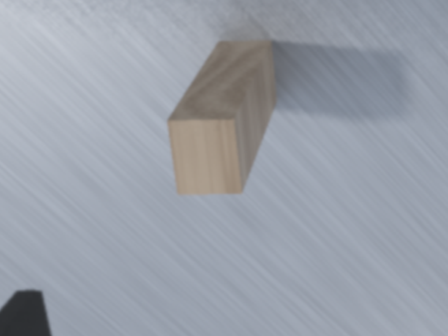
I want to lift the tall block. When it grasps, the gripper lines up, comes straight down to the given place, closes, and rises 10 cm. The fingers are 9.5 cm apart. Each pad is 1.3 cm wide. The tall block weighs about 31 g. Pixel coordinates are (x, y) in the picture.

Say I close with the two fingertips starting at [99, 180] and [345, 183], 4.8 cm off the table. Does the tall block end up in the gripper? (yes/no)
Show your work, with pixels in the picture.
Way in: clear.
Between the pads: nothing. They close 0.6 cm to the side of it.
Answer: no
